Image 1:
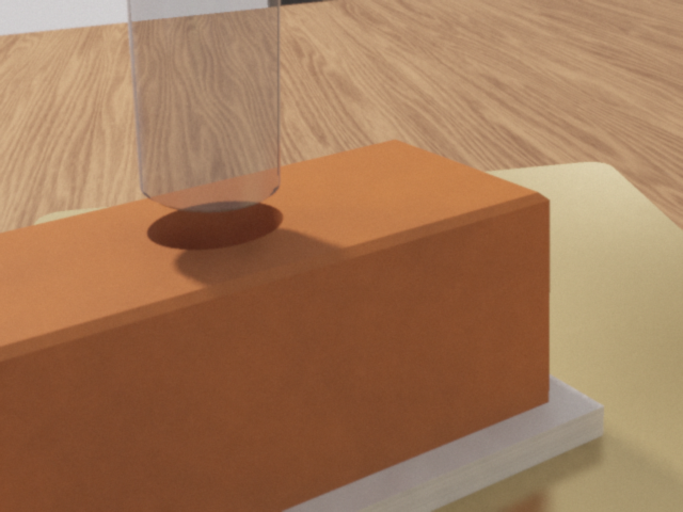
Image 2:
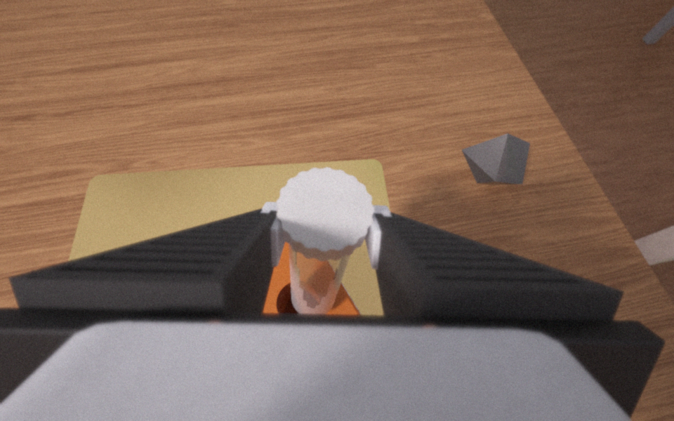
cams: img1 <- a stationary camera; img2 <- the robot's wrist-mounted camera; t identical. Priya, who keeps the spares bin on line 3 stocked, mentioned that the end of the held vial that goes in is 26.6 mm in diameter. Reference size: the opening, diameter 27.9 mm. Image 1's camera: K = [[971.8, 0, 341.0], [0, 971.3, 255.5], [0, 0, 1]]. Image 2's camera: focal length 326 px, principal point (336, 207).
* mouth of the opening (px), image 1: (215, 223)
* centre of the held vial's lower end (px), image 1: (210, 187)
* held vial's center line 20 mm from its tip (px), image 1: (207, 85)
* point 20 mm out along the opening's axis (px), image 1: (202, 128)
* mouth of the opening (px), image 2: (298, 302)
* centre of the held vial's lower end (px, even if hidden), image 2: (313, 296)
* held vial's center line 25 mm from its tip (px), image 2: (315, 282)
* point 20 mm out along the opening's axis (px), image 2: (295, 296)
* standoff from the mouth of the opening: 11.0 mm
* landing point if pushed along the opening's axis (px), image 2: (313, 299)
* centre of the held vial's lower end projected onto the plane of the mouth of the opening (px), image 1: (218, 241)
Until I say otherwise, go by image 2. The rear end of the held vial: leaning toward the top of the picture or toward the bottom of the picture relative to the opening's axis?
up
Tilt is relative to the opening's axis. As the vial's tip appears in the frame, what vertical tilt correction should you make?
Tip tilted up
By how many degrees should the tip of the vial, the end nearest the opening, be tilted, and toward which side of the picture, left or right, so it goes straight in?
4° to the right
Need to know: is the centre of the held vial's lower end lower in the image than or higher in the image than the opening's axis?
higher
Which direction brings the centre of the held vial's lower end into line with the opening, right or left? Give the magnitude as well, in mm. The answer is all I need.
9.8 mm left
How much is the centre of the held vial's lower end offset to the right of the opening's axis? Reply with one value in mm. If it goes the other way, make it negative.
9.8
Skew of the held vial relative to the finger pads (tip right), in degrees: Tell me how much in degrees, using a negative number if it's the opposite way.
-3
